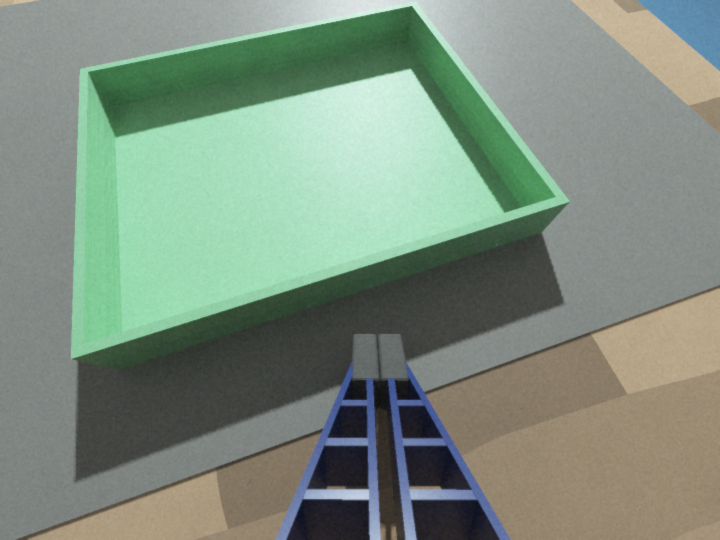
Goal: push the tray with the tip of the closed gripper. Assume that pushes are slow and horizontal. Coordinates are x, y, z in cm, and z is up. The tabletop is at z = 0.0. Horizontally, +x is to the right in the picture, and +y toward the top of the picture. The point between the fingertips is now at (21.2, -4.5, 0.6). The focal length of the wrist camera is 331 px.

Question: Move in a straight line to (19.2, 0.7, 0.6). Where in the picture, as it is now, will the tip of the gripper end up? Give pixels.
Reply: (330, 235)

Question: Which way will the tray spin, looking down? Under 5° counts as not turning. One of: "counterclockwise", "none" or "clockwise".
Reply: none
